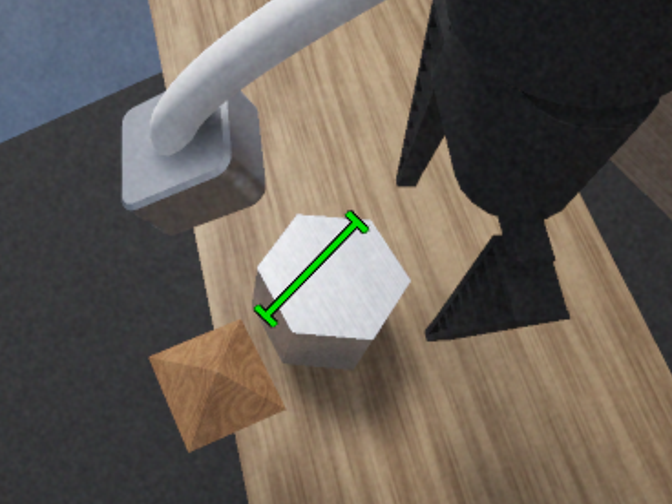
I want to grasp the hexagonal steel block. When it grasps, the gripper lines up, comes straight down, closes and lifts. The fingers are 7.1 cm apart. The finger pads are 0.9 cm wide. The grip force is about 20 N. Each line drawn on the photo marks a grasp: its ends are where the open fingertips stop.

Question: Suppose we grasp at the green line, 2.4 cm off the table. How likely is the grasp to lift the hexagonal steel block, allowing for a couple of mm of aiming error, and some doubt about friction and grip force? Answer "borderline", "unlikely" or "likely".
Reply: unlikely
